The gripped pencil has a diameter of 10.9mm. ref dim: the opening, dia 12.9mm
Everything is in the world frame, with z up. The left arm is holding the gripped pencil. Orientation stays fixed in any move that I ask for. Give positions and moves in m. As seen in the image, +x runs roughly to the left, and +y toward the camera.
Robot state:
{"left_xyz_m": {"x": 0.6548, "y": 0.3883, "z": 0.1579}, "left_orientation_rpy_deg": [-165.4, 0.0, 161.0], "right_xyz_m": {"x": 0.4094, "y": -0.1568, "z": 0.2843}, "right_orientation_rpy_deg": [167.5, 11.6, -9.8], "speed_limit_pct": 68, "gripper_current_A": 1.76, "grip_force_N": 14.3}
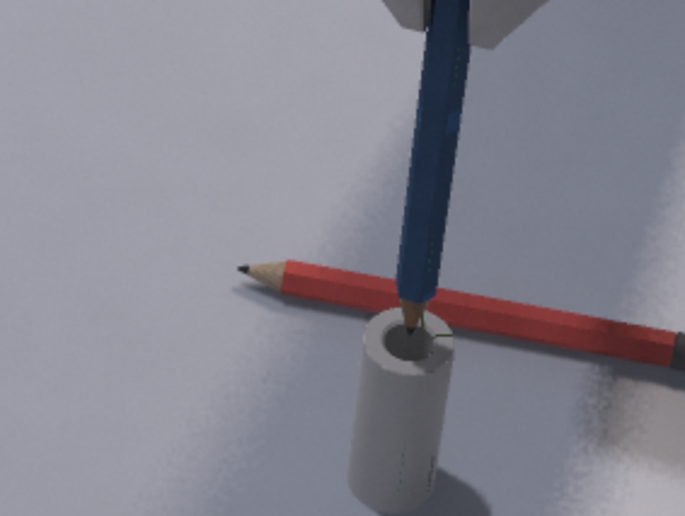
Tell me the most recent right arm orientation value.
[167.5, 11.6, -9.8]
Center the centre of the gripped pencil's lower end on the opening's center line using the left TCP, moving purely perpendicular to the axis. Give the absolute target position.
{"x": 0.6546, "y": 0.3876, "z": 0.1579}
